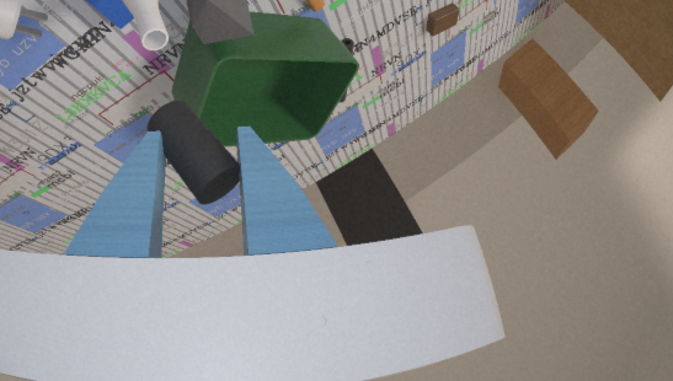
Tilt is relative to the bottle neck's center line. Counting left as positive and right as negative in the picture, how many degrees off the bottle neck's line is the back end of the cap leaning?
-17°
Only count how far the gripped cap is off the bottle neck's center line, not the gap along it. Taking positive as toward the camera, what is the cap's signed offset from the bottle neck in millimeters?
-4 mm
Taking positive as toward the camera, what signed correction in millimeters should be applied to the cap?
+4 mm
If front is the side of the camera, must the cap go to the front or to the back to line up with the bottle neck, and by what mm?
To the front, 4 mm.
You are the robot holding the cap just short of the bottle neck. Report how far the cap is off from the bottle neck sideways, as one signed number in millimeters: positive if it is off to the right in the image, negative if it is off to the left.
-4 mm
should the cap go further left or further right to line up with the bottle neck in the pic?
further right
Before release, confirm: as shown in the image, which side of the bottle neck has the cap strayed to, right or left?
Left
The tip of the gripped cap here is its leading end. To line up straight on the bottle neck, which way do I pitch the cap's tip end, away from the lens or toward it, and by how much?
Away from the lens, 4°
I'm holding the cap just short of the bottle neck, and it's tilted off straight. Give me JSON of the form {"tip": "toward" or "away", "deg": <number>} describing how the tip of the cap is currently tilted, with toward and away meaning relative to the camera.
{"tip": "toward", "deg": 4}
